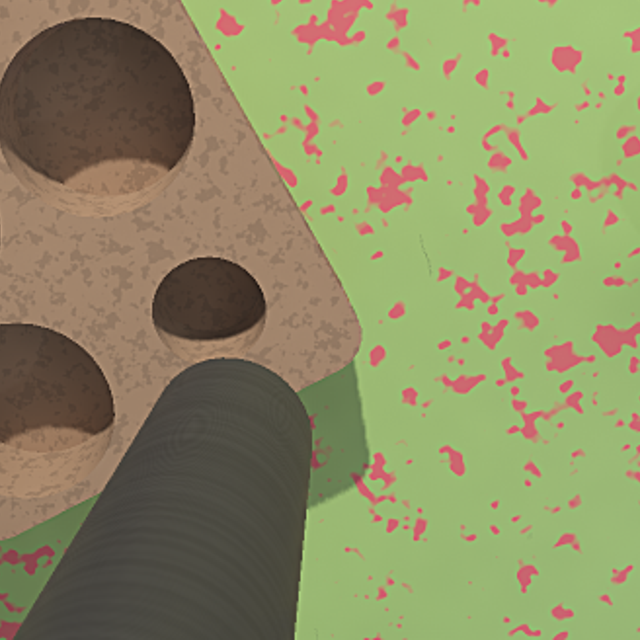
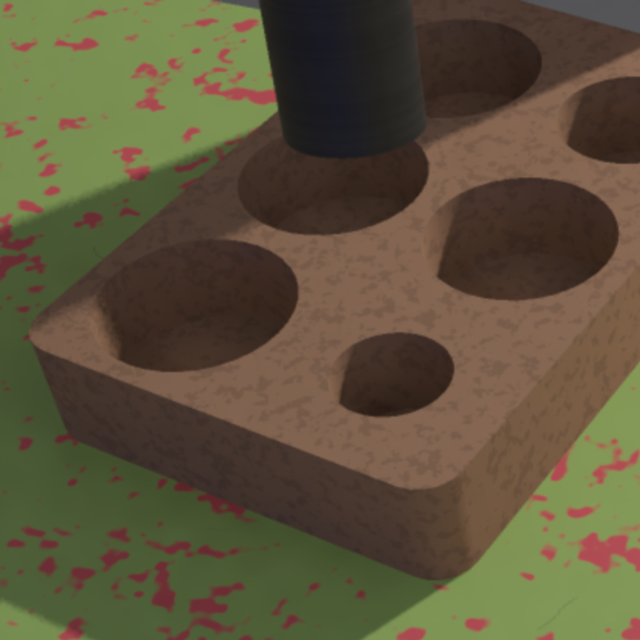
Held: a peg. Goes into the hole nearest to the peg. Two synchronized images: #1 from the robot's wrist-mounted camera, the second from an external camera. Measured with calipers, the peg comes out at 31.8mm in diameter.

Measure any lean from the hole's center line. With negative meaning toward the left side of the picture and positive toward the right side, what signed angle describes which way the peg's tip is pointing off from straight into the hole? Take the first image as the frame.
+9°

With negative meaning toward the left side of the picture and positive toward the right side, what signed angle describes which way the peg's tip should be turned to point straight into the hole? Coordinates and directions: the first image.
-9°

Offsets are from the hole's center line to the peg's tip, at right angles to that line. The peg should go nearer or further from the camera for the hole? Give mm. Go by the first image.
Further, 1.6 mm.

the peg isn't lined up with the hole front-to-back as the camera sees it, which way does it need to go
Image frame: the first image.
back, away from the camera

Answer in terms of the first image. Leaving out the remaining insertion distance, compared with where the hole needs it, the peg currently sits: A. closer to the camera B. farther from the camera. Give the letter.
A

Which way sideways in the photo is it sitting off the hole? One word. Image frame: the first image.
right

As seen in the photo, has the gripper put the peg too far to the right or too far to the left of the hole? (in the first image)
It has put it too far to the right.

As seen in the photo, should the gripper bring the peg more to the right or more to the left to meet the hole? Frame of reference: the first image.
It should bring it more to the left.

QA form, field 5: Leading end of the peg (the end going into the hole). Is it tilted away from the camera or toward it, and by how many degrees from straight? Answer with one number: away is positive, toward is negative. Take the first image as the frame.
6°
